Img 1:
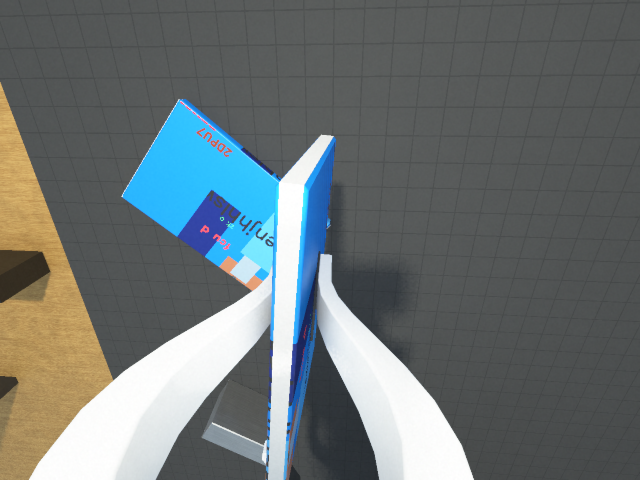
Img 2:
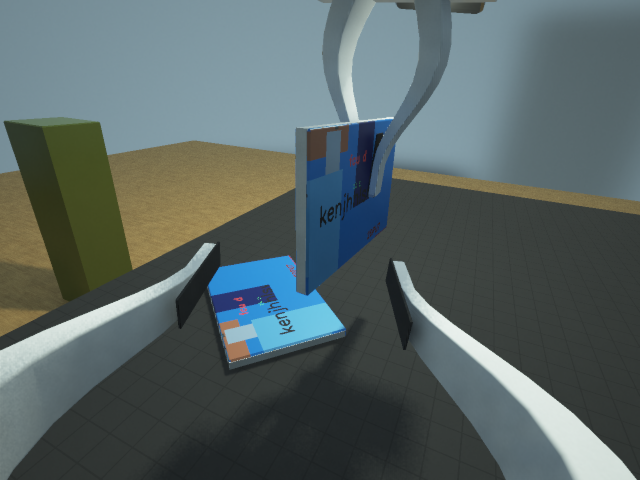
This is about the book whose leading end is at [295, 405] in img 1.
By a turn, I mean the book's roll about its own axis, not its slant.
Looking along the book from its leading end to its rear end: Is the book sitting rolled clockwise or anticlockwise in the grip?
anticlockwise
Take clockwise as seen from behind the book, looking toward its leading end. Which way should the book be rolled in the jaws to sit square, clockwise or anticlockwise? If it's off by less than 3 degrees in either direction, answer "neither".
anticlockwise
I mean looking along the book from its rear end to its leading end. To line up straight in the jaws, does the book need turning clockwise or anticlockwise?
anticlockwise
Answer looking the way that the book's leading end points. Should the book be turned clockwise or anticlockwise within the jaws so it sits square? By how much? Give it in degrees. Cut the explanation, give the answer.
anticlockwise, 5 degrees
